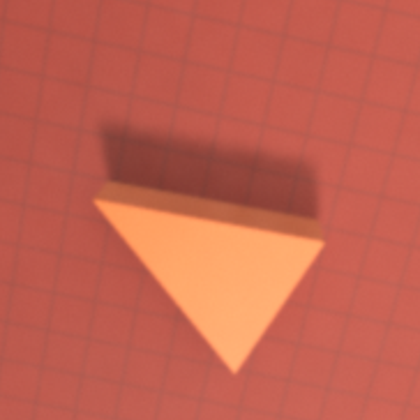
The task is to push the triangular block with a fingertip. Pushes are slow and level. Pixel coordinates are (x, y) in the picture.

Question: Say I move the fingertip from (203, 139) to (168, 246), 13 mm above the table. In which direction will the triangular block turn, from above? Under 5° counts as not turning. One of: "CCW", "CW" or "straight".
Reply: CCW
